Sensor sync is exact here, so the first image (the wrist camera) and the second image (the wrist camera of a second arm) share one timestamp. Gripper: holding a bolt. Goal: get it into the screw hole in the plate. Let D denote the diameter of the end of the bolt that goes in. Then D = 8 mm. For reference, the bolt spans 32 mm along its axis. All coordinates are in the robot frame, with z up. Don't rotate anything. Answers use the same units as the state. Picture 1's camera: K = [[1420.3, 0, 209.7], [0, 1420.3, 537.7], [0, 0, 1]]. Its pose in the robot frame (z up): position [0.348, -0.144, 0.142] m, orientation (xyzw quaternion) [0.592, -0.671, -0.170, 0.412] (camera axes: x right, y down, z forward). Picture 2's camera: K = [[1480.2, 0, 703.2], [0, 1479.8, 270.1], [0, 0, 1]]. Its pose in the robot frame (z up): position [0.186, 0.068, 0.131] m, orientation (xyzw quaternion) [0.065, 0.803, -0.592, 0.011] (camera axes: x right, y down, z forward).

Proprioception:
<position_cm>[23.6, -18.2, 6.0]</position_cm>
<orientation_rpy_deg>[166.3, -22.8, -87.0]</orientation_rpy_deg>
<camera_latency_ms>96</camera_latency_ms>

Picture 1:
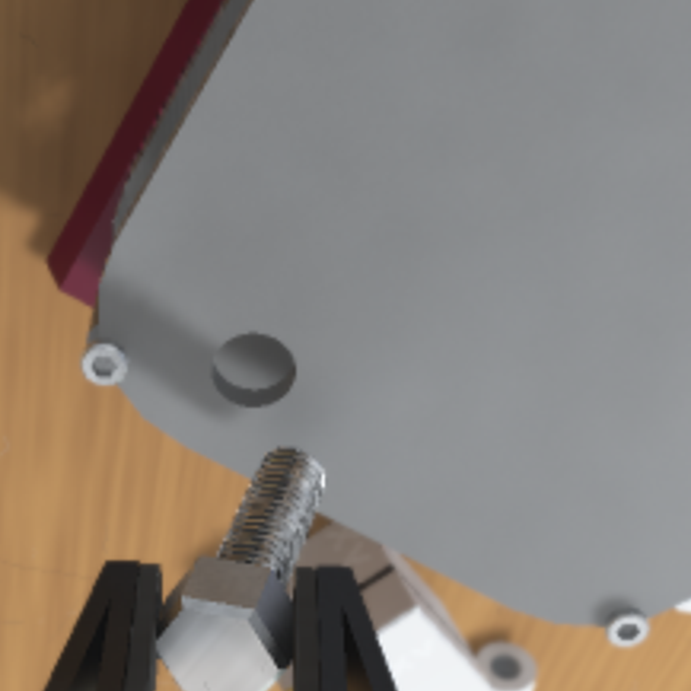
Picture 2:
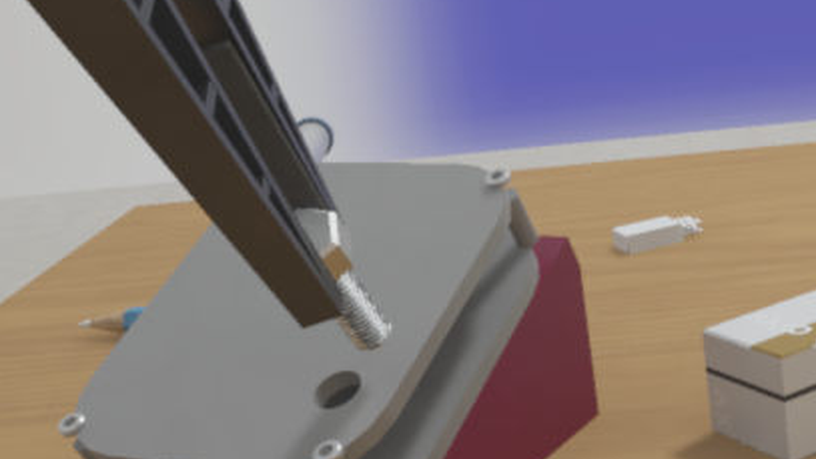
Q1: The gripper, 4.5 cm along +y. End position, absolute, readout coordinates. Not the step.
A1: [23.6, -13.7, 6.0]
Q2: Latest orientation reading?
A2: [166.3, -22.8, -87.0]
